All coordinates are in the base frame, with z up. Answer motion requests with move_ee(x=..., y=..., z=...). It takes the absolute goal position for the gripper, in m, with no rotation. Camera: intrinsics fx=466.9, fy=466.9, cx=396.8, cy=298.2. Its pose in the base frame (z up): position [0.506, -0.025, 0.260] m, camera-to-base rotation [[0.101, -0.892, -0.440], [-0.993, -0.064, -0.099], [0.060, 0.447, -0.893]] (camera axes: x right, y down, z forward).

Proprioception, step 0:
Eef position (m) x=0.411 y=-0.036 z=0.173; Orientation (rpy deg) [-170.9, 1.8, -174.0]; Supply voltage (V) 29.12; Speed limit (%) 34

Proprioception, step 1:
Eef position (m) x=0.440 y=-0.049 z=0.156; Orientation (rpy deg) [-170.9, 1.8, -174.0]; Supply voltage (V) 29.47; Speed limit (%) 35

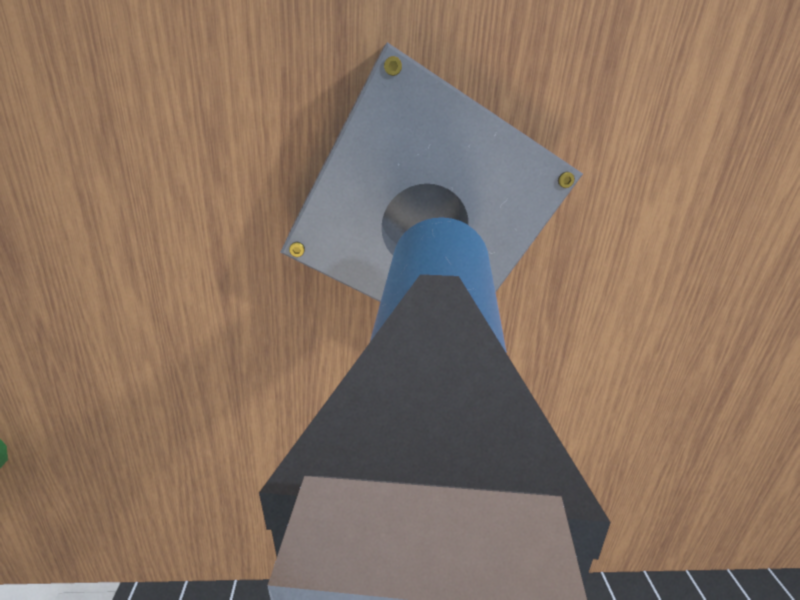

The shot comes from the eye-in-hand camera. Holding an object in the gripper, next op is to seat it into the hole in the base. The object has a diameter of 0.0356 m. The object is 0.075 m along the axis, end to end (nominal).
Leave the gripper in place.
move_ee(x=0.440, y=-0.049, z=0.156)

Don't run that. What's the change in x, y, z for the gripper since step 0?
x=0.029 y=-0.013 z=-0.017
